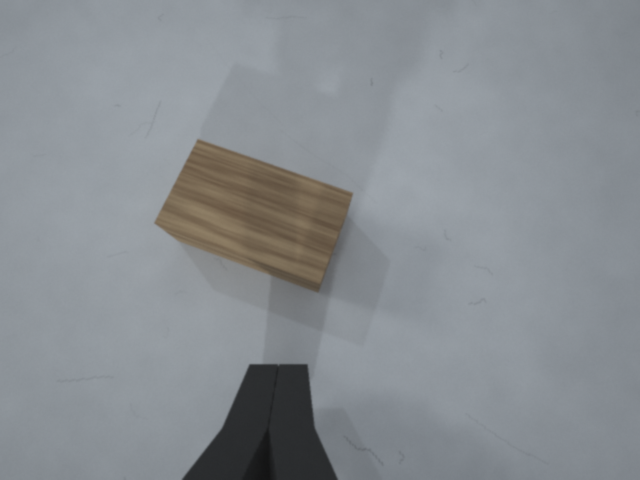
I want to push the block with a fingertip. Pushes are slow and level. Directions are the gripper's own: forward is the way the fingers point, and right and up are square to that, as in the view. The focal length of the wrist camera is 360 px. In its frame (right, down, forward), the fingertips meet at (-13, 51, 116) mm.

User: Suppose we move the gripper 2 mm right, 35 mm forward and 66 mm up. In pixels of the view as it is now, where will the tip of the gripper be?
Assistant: (289, 183)

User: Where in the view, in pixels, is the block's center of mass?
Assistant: (260, 218)

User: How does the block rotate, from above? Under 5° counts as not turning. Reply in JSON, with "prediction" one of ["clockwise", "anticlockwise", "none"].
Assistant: {"prediction": "anticlockwise"}
